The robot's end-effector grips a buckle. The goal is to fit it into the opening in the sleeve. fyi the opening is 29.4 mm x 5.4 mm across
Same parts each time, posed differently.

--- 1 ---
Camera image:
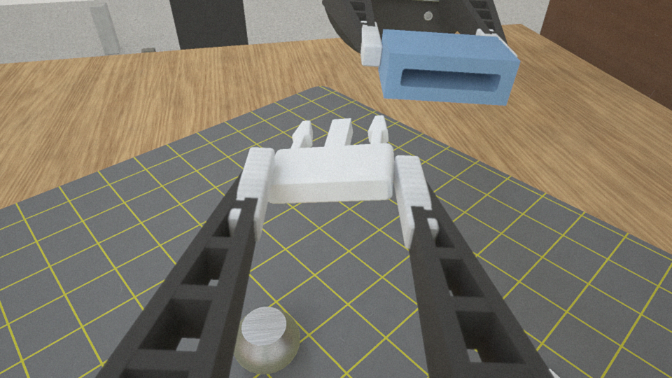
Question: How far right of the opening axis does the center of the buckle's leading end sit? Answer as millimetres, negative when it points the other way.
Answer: -34

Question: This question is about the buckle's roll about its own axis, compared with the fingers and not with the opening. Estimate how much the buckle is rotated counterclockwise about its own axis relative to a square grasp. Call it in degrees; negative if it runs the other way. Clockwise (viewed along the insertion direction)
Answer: 12.4

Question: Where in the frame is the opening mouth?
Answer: [450, 80]

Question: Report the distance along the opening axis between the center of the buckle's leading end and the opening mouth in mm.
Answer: 2 mm

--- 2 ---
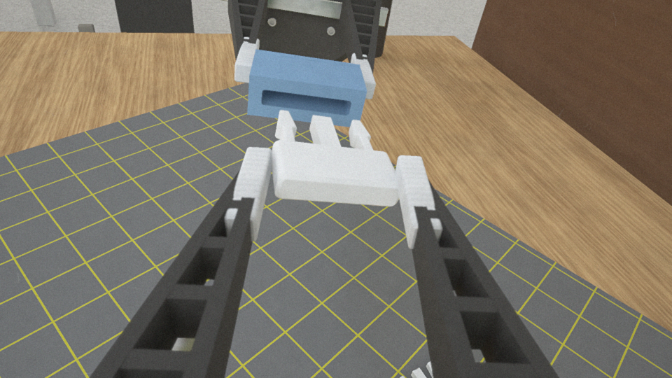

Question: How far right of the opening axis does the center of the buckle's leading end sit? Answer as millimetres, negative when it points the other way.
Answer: 4

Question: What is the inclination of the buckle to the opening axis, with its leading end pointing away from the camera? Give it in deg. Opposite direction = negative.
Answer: -2.0

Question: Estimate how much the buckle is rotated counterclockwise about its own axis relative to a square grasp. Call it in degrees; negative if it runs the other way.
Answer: -10.8

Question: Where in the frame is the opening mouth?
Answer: [306, 102]

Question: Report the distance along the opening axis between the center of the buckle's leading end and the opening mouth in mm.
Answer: 11 mm
